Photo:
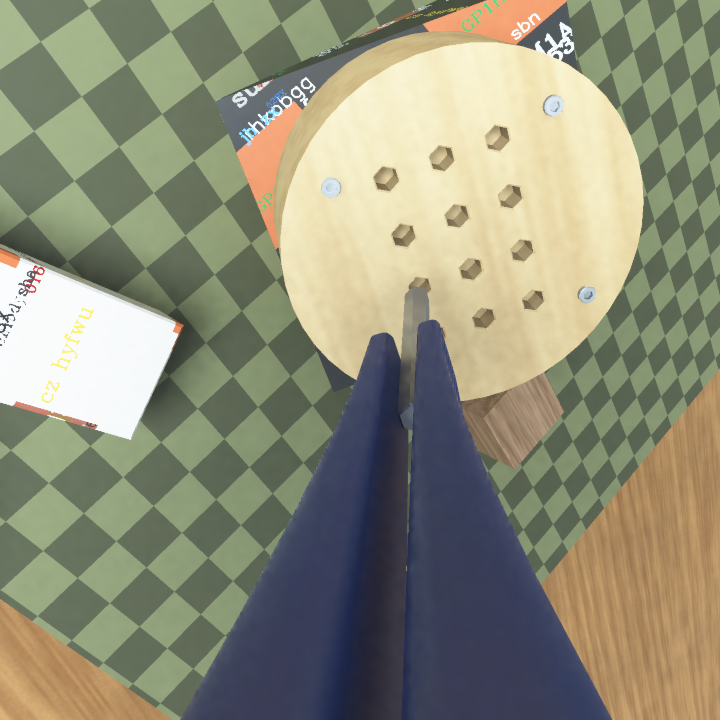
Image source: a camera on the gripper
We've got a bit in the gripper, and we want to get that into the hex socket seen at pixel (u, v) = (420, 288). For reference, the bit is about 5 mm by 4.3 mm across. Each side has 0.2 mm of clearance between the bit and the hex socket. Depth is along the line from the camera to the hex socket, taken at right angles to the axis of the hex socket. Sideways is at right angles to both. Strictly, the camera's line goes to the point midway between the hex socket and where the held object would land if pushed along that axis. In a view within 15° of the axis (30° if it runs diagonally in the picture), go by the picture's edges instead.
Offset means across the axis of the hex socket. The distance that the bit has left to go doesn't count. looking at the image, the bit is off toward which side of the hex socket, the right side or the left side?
the left side

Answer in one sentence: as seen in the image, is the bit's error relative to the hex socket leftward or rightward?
Its error is leftward.

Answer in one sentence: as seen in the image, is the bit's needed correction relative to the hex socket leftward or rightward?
Its needed correction is rightward.

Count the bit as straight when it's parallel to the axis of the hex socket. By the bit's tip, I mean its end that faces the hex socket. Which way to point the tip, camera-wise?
Toward the camera.

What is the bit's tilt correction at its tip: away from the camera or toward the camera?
The tip needs 9° toward the camera.

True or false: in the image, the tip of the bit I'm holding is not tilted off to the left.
True

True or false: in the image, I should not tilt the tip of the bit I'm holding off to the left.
False

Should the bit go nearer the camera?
No

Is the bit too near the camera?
Yes
